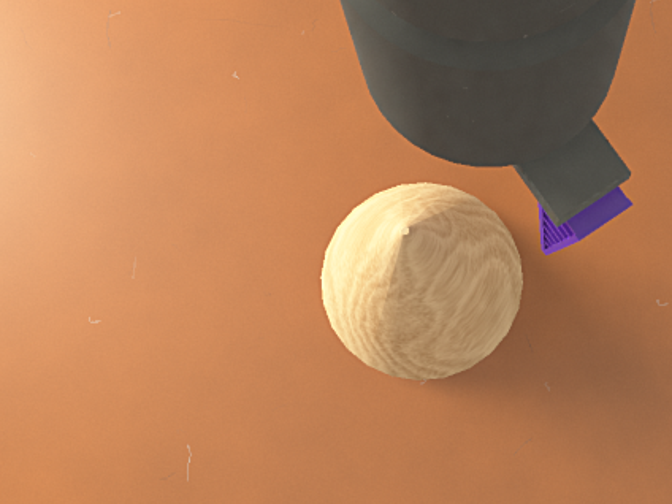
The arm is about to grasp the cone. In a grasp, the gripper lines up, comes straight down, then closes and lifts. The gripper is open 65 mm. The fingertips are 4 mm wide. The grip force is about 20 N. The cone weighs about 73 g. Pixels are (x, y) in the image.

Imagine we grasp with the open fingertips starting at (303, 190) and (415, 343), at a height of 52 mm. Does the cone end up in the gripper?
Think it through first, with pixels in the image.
Way in: clear.
Between the pads: nothing. They close 3 mm to the side of it.
Answer: No
